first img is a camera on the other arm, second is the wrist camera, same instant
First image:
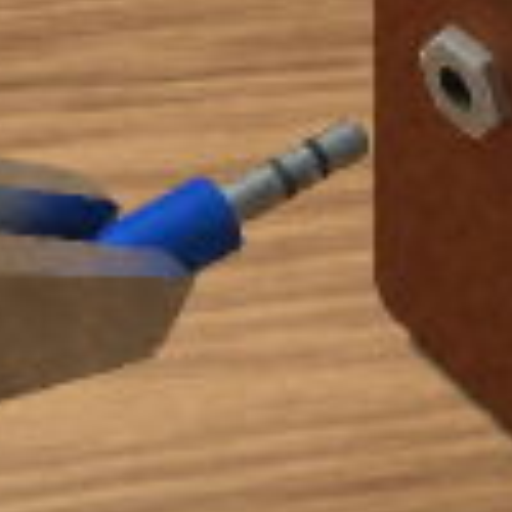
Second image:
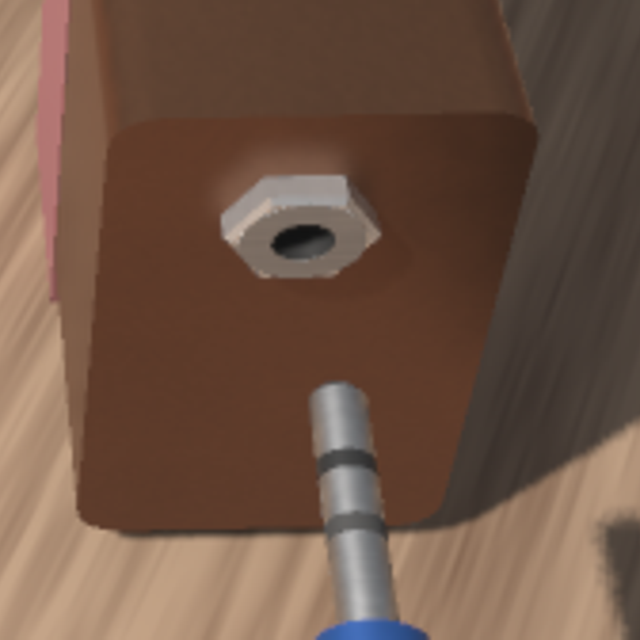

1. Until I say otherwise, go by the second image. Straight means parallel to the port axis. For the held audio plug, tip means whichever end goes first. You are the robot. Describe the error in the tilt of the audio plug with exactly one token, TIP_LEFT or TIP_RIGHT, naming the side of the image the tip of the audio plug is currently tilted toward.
TIP_RIGHT

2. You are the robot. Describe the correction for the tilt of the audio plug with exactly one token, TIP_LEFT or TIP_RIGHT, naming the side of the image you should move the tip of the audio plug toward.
TIP_LEFT

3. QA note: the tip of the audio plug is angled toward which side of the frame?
Right

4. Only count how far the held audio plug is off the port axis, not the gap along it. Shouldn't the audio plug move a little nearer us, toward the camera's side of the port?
No

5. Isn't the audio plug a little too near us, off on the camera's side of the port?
Yes
